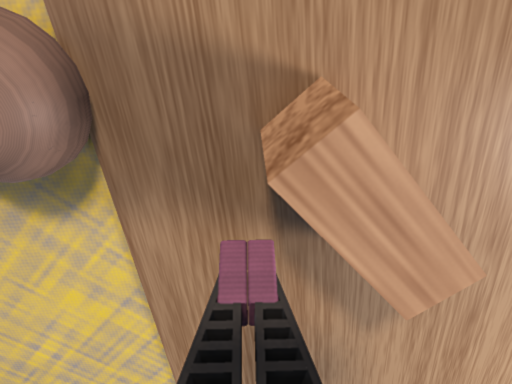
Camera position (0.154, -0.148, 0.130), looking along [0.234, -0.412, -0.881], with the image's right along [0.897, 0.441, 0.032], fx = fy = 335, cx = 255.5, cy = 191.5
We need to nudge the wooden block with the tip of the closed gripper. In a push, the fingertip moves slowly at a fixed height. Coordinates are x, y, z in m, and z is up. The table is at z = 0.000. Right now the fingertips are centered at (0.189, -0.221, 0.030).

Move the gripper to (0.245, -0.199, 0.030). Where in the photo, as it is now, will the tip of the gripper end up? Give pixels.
(400, 260)

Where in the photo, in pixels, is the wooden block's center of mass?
(363, 196)

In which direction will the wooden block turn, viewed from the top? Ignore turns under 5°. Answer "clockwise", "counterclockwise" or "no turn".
counterclockwise

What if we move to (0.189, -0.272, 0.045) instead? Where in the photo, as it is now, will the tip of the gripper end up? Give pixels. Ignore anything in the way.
(192, 371)

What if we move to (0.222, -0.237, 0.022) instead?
(299, 294)

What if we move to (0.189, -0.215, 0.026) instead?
(254, 236)
